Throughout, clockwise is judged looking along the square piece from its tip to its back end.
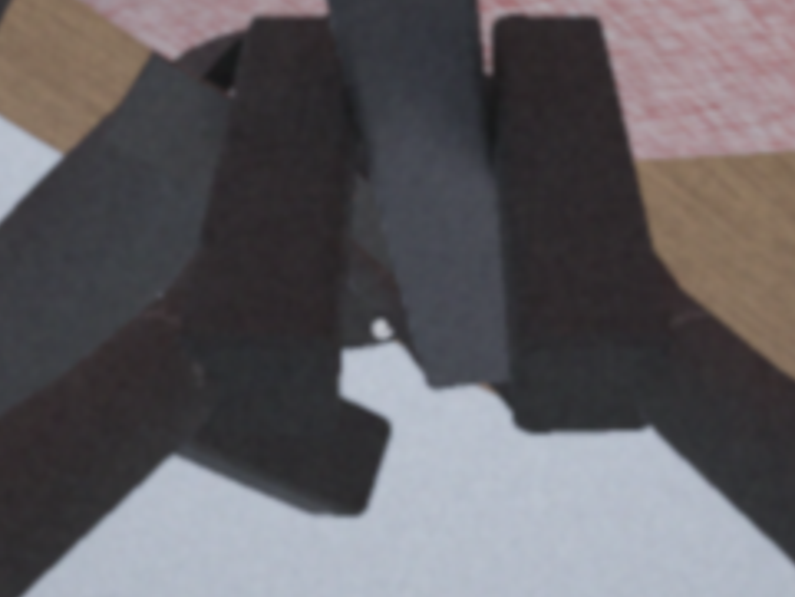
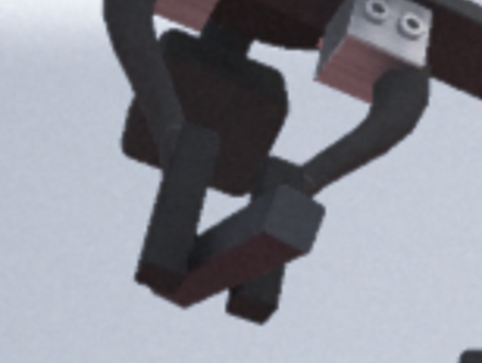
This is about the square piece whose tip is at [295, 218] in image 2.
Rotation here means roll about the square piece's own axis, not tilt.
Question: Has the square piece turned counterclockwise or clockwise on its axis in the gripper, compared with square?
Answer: clockwise
